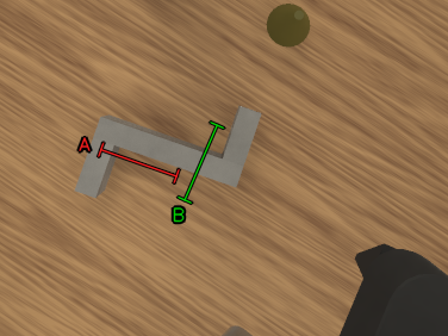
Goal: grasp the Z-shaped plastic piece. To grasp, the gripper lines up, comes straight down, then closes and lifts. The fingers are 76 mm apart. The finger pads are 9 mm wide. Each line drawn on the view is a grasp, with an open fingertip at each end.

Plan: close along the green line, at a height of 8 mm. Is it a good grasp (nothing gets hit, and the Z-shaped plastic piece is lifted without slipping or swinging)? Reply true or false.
true
